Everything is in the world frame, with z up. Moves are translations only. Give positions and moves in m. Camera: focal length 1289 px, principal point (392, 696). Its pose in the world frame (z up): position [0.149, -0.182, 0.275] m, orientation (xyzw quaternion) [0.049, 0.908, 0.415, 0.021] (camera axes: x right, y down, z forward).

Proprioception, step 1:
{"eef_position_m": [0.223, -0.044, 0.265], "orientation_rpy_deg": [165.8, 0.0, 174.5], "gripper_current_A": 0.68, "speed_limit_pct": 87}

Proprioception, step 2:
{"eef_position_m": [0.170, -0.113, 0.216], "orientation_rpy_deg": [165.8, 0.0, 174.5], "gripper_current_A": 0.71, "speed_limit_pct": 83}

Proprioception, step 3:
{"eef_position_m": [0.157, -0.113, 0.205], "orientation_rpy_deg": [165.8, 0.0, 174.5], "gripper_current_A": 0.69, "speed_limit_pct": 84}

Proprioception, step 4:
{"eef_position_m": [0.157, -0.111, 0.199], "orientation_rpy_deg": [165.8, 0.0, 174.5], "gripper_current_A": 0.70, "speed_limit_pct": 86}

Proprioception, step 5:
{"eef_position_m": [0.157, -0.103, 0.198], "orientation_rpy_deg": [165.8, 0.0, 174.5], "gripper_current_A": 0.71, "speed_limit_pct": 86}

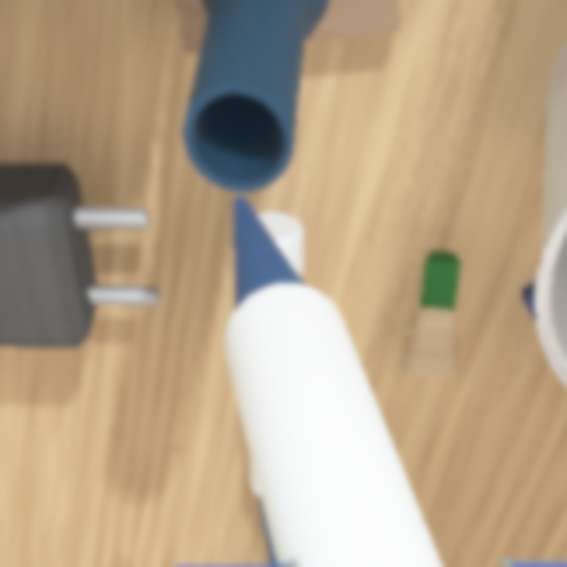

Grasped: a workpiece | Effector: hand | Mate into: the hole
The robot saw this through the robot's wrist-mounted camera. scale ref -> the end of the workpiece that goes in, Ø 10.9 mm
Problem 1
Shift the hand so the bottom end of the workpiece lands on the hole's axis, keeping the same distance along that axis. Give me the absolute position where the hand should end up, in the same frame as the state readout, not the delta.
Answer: [0.159, -0.103, 0.198]
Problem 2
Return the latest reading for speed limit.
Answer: 86%
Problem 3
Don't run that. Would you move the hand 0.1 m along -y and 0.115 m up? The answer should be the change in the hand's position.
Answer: [0.000, -0.100, 0.115]
